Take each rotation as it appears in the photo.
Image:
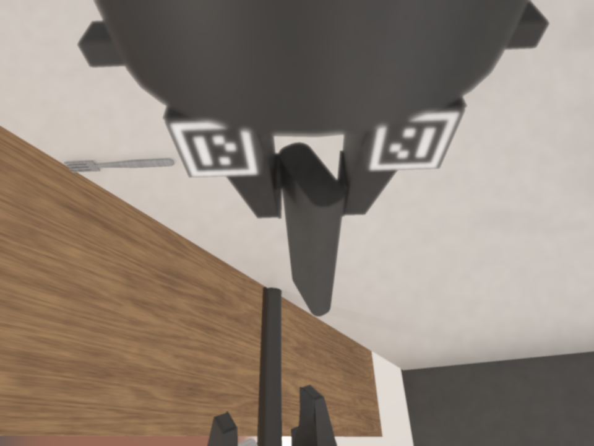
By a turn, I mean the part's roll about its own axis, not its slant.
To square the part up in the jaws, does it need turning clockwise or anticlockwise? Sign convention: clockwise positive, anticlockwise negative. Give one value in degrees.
27

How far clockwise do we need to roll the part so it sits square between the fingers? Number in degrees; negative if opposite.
27
